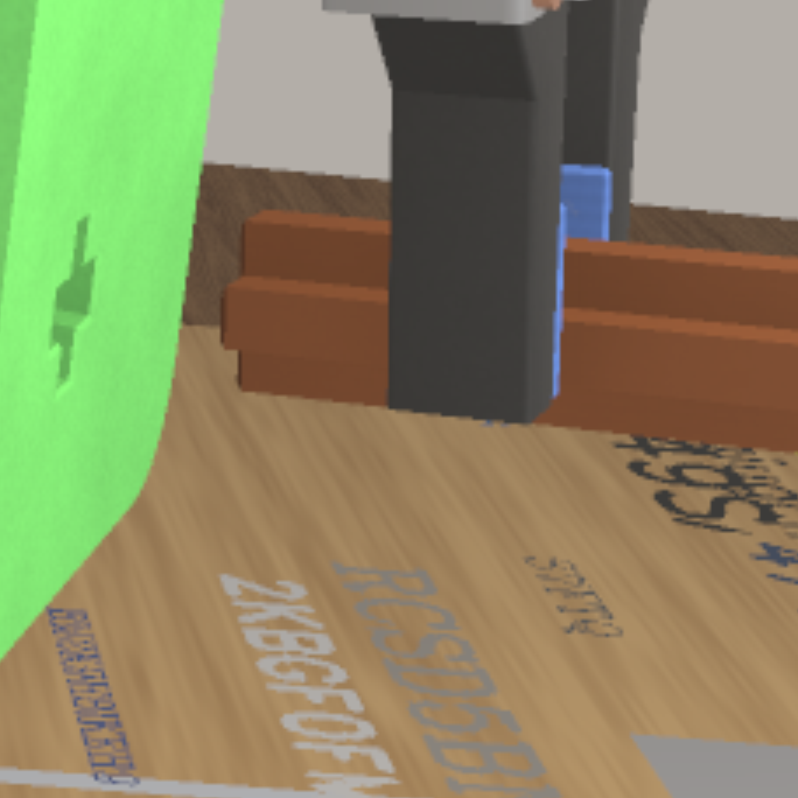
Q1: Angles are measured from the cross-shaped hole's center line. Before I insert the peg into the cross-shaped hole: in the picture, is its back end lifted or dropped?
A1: Lifted
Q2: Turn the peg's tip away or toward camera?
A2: toward
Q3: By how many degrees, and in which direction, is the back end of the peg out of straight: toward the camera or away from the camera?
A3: 8.1°, toward the camera
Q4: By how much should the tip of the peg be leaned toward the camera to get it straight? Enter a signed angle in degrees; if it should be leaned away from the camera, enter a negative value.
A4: 8.1°
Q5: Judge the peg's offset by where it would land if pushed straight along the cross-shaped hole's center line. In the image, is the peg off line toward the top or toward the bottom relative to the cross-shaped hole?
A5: Toward the top
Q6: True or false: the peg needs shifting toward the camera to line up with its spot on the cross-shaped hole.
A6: True
